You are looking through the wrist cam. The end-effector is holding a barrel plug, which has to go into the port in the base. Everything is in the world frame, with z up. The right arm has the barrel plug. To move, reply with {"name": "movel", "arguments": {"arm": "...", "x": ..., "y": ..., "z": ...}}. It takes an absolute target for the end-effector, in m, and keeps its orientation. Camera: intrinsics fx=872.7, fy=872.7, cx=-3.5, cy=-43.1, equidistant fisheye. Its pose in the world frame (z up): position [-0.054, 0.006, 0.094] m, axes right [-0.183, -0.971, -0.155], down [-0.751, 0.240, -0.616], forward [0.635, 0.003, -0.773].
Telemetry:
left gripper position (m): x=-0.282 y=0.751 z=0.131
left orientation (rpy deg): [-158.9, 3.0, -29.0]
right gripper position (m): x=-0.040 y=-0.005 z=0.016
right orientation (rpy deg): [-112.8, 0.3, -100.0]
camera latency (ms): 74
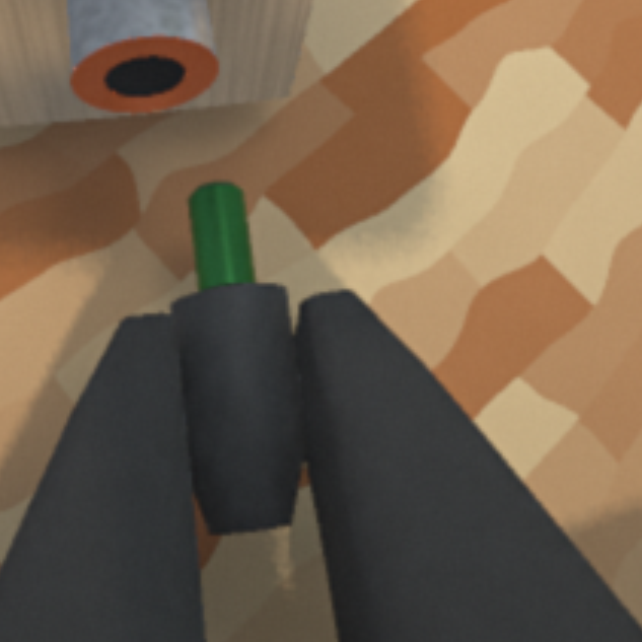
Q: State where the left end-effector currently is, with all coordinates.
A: x=-0.282 y=0.751 z=0.131

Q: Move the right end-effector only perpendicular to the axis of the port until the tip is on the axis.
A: {"name": "movel", "arguments": {"arm": "right", "x": -0.039, "y": 0.001, "z": 0.036}}

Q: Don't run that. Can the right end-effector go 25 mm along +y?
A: {"name": "movel", "arguments": {"arm": "right", "x": -0.040, "y": 0.020, "z": 0.016}}
